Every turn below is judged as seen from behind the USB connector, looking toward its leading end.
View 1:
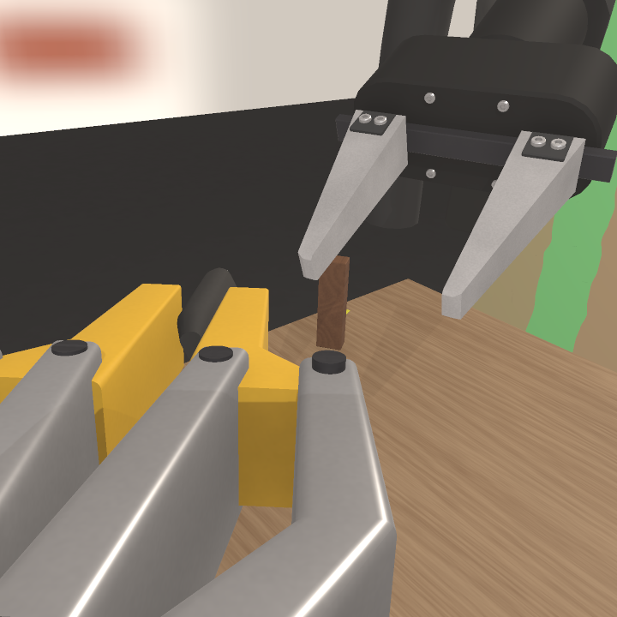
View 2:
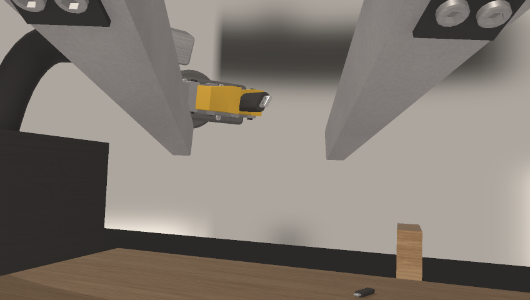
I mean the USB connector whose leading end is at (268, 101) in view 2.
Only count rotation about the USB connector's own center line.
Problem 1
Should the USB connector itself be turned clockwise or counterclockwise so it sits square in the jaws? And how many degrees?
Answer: 26° clockwise
